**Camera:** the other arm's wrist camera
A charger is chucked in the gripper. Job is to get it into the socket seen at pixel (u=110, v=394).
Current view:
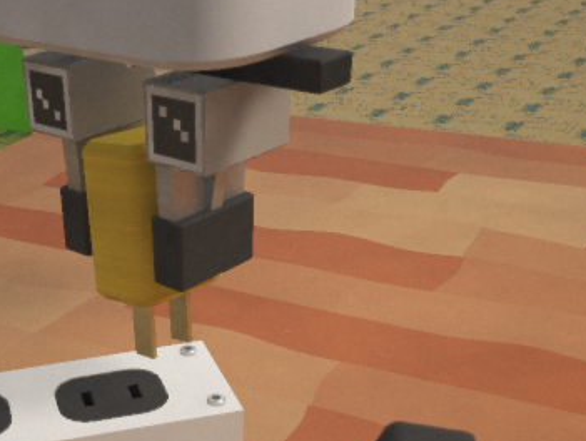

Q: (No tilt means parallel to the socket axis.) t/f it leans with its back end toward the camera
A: false

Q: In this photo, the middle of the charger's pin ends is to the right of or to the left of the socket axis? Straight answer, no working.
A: right

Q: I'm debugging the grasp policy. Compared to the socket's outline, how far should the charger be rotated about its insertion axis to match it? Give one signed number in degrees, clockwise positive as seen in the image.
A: 31°

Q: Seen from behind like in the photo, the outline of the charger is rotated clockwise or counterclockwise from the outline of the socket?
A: counterclockwise

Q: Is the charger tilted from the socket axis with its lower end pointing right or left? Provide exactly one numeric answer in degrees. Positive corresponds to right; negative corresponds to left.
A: +1

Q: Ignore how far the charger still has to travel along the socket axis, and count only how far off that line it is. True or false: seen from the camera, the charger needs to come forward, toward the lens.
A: True

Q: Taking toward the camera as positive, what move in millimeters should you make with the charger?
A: 2.4 mm
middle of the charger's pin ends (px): (164, 348)
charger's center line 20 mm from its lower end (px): (159, 273)
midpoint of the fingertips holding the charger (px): (156, 253)
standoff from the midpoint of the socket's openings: 1.12 cm
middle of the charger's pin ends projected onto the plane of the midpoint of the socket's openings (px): (165, 386)
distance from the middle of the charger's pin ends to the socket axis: 1.48 cm
